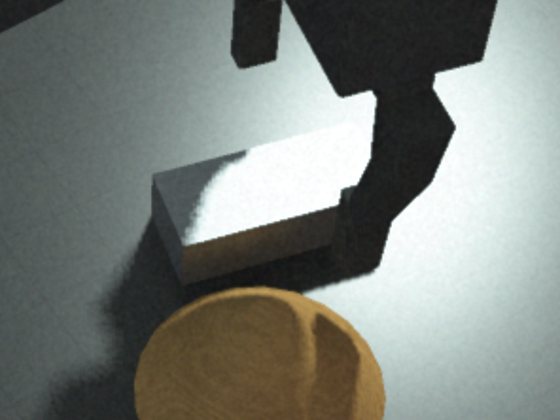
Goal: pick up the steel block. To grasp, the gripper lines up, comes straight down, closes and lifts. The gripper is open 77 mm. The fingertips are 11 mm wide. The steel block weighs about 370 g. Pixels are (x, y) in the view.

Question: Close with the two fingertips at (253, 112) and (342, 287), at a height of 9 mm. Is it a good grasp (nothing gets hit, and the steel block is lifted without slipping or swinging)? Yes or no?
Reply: Yes
